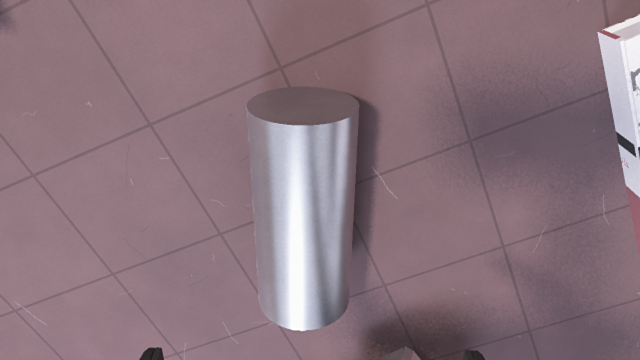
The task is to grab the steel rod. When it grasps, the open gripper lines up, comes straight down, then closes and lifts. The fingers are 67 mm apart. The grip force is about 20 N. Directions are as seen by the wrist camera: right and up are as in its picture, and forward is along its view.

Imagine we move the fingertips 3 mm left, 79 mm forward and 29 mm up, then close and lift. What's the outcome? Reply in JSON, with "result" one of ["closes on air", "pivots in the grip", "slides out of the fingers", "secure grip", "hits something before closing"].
{"result": "secure grip"}

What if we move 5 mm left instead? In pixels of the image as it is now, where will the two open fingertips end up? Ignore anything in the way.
[141, 352] and [440, 355]

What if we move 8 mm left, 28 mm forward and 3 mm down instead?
[165, 328] and [403, 330]

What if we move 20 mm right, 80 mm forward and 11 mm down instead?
[280, 308] and [453, 310]
